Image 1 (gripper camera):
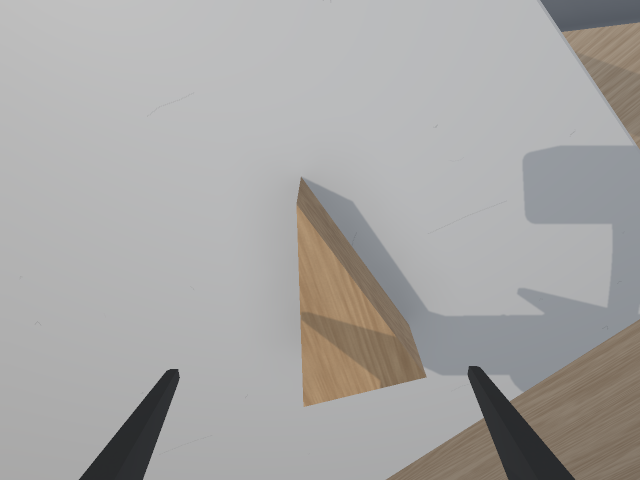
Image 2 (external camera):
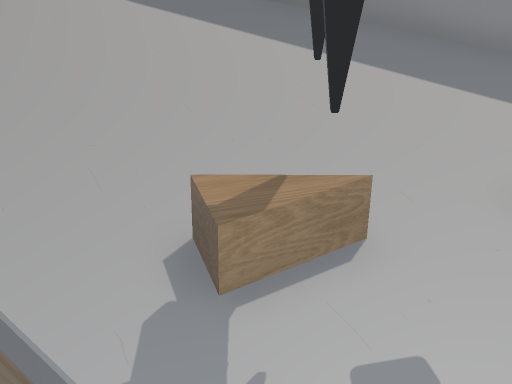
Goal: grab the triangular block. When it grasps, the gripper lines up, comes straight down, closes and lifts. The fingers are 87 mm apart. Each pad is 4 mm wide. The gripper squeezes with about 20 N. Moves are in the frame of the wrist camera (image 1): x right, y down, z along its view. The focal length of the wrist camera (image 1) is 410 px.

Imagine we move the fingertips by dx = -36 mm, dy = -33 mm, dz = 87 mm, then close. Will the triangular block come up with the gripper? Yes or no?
No

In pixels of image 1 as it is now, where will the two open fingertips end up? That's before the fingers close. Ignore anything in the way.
[167, 254] and [337, 252]

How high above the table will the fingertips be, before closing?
11 mm

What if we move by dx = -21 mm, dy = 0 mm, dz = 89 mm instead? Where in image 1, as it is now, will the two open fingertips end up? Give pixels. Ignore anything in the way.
[197, 317] and [364, 315]

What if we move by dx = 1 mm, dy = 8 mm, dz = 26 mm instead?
[206, 372] and [446, 370]

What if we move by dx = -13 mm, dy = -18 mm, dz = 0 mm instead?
[136, 313] and [425, 310]

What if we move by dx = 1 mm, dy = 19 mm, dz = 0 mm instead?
[181, 435] and [470, 432]

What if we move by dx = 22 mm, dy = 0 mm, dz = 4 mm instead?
[253, 369] and [533, 366]

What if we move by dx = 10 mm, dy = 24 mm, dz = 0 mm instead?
[211, 452] and [500, 449]
